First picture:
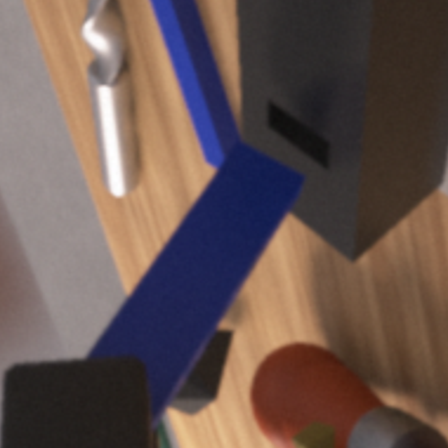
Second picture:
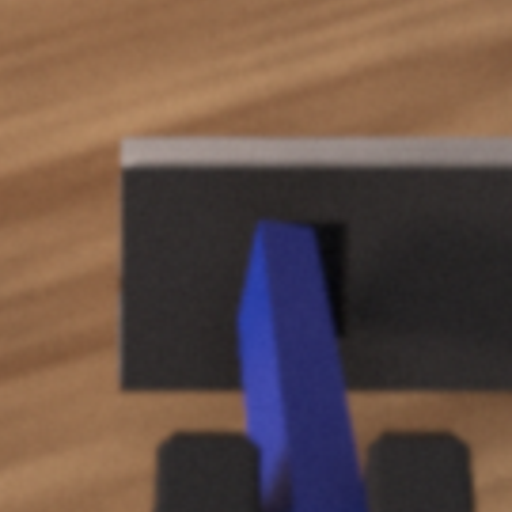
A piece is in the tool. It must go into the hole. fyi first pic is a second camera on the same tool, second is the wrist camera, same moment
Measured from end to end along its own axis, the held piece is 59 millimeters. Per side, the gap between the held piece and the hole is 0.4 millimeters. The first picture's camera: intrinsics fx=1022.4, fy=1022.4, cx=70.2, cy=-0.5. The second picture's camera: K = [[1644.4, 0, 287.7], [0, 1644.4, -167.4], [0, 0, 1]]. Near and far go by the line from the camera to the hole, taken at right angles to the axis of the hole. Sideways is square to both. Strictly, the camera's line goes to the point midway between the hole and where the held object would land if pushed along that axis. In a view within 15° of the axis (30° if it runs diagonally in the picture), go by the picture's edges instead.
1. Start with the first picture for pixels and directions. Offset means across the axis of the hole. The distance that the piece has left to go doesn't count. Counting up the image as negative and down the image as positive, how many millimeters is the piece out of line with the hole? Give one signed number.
+1.1 mm
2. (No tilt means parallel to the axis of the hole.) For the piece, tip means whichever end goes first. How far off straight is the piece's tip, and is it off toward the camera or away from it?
12°, away from the camera
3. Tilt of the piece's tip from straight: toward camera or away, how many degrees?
Away, 12°
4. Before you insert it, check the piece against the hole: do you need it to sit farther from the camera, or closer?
Closer
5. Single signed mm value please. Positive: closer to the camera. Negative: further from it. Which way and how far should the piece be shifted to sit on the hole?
4.2
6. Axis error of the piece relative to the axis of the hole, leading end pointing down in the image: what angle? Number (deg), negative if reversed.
-14
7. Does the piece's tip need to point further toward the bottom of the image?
Yes
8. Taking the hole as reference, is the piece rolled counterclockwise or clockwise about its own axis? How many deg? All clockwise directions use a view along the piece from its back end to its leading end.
11° clockwise
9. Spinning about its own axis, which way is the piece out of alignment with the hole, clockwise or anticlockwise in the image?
It's out clockwise.
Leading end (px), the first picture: (268, 168)
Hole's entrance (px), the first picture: (297, 134)
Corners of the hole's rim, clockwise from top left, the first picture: (267, 98), (329, 142), (328, 171), (268, 126)
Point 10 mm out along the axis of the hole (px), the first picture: (246, 175)
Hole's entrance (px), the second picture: (318, 280)
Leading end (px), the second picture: (275, 274)
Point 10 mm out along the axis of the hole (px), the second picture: (320, 291)
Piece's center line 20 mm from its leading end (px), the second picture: (288, 370)
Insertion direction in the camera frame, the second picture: [0.00, 0.16, 0.99]
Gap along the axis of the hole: 0.48 cm
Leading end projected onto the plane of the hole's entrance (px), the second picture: (275, 269)
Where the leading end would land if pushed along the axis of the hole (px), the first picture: (291, 149)
